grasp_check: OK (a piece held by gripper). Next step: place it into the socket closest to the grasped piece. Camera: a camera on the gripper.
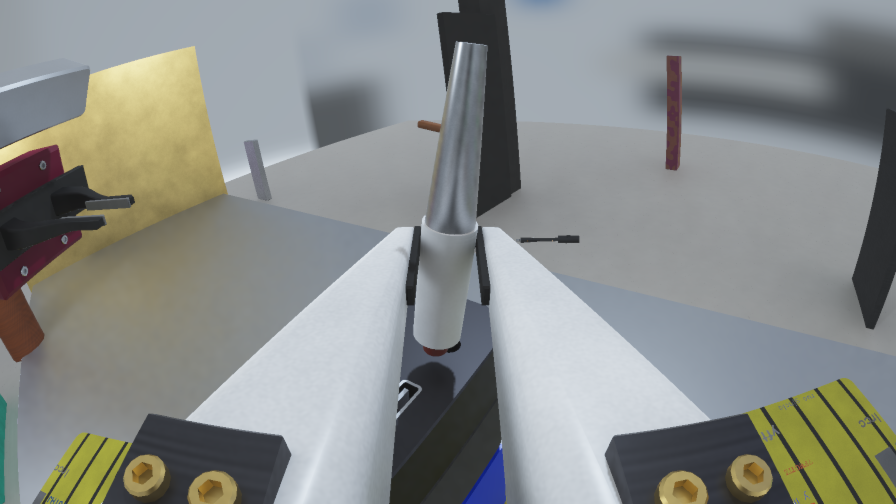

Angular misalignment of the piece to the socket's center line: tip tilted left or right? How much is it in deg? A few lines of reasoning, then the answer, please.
Tip at [435, 348]
50 mm back along its center line: [453, 191]
If it were straight, that would be at [432, 191]
The difference has a component of 21.6 px right
At about 4.24 px/mm, that's 21.6 / 4.24 = 5.1 mm
Its tail end leans asin(5.1 / 50) = 6° that way, so its tip points left
=> Left, 6 deg
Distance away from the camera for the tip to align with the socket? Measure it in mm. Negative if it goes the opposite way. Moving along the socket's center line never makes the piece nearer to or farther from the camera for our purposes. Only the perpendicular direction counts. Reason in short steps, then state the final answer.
Tip at [435, 348], socket at [448, 344]
Gap along the axis ≈ 5.5 mm
Pushed straight in, it lands at [435, 361]
Its miss has a component of 16.7 px closer to the camera
Scale that way ≈ 2.19 px/mm
Offset = 16.7 / 2.19 = 7.6 mm
=> +7.6
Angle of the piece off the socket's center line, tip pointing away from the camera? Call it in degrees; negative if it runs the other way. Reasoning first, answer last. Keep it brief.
If it were straight, the piece would be seen about 46° from end-on
It's seen about 47° from end-on
Its tail end leans 47 - 46 = 1° farther from the camera, so its tip points closer to the camera
=> -1
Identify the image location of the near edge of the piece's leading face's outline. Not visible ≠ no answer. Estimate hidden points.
[435, 357]
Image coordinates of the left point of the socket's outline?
[436, 344]
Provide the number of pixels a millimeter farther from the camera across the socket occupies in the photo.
2.1
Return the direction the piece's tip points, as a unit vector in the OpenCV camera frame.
[-0.10, 0.86, 0.50]
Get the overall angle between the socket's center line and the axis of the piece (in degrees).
6 deg
